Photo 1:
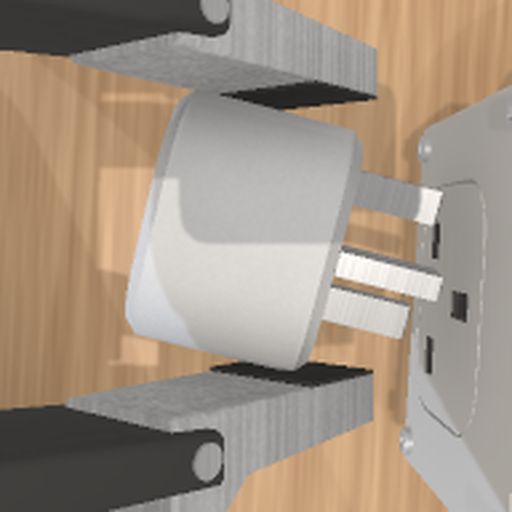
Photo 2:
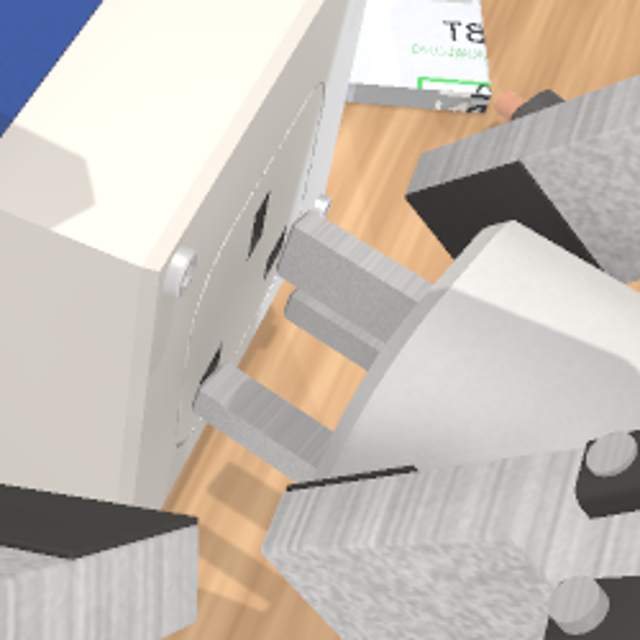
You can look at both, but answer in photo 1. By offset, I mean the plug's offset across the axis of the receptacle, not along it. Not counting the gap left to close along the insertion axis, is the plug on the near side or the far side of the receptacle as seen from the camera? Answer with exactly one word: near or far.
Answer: near
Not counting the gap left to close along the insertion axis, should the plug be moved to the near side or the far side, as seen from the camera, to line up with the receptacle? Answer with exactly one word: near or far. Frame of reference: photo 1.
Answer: far
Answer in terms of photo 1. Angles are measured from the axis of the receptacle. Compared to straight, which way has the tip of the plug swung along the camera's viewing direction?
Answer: Toward the camera
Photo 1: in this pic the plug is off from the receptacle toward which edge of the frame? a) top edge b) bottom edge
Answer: a
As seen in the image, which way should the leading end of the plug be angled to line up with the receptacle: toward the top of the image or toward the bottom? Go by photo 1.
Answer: top
